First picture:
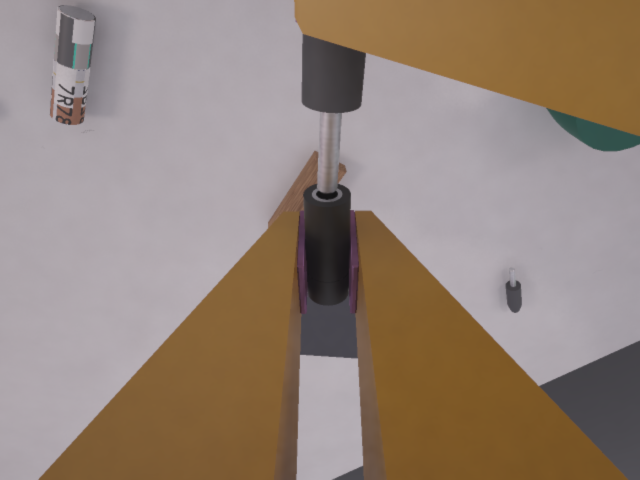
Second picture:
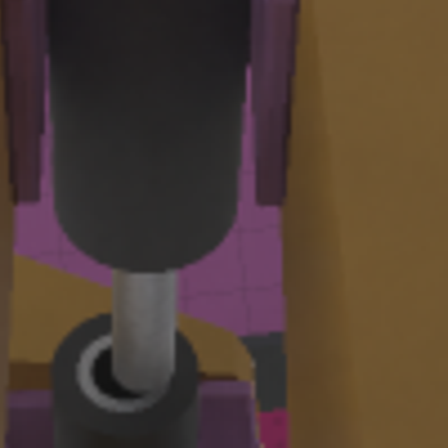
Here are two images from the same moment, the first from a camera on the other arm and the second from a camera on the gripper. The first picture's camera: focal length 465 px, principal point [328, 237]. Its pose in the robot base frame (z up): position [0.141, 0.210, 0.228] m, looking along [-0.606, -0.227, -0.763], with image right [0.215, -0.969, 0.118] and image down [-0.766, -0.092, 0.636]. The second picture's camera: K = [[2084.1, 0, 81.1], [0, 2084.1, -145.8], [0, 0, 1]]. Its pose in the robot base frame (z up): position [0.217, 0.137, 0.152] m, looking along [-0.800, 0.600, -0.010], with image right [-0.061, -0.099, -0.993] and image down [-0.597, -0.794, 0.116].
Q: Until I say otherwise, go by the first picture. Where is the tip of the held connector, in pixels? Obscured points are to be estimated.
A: [327, 190]

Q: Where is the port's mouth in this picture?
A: [327, 194]

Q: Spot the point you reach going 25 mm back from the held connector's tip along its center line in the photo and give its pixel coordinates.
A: [333, 61]

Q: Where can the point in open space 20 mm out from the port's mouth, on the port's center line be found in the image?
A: [326, 94]

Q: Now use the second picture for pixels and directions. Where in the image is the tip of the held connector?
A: [142, 369]

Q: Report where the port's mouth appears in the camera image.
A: [125, 372]

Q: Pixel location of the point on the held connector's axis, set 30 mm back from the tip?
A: [148, 58]

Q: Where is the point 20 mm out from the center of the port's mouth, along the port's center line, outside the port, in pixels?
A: [123, 162]

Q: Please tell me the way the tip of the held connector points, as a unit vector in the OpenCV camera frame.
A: [0.01, 0.72, 0.69]

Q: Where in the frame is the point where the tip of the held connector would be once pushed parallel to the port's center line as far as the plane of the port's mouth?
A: [142, 372]

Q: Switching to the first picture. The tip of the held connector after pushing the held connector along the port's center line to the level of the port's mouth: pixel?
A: [327, 191]

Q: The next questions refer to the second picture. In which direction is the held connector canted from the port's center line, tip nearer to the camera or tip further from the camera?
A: further

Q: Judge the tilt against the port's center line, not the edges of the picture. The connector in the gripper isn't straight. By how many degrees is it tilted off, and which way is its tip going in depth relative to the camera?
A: 3.1°, tip away from the camera

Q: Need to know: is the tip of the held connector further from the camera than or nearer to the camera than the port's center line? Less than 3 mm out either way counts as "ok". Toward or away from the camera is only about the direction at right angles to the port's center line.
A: ok

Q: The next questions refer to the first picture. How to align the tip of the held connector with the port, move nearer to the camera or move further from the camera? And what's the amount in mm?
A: nearer, 1 mm

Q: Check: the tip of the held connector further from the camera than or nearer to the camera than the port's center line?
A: further
